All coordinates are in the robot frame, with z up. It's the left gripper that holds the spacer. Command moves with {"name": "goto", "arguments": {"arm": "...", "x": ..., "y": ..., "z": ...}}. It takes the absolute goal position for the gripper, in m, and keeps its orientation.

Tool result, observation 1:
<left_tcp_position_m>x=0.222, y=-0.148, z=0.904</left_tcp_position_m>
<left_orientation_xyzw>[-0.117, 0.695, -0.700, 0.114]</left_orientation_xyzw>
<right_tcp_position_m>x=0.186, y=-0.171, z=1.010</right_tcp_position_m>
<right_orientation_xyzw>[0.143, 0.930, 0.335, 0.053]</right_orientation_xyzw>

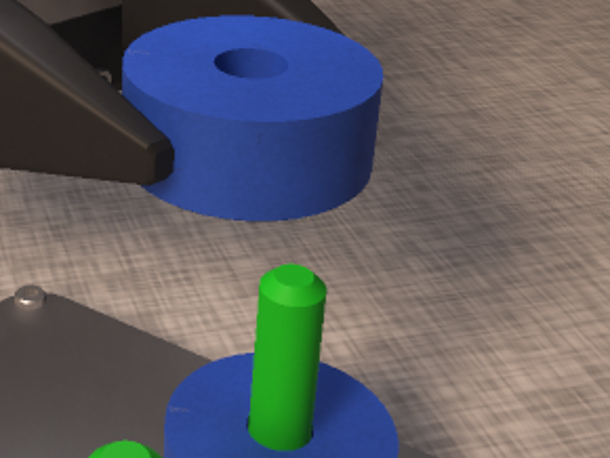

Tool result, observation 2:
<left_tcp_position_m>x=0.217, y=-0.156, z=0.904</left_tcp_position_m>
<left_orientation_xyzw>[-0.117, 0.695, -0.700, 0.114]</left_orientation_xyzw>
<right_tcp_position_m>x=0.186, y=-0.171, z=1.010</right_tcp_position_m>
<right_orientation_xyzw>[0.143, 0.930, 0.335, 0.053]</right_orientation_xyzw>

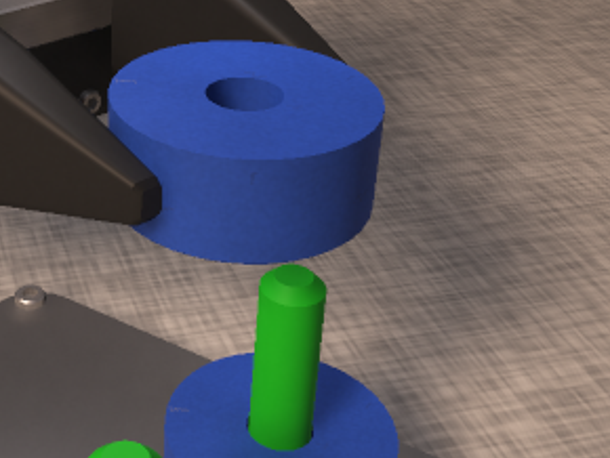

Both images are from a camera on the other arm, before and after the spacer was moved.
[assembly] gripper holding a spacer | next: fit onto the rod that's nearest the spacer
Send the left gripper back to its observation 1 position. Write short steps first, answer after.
Now at x=0.217, y=-0.156, z=0.904
Move by x=0.005, y=0.008, z=0.000
x: 0.217 + 0.005 = 0.222
y: -0.156 + 0.008 = -0.148
z: 0.904 + 0.000 = 0.904
Final answer: {"name": "goto", "arguments": {"arm": "left", "x": 0.222, "y": -0.148, "z": 0.904}}
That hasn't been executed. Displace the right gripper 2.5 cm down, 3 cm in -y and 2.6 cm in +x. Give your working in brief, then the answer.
Now at x=0.186, y=-0.171, z=1.010
Move by x=0.026, y=-0.030, z=-0.025
x: 0.186 + 0.026 = 0.212
y: -0.171 - 0.030 = -0.201
z: 1.010 - 0.025 = 0.985
Final answer: {"name": "goto", "arguments": {"arm": "right", "x": 0.212, "y": -0.201, "z": 0.985}}
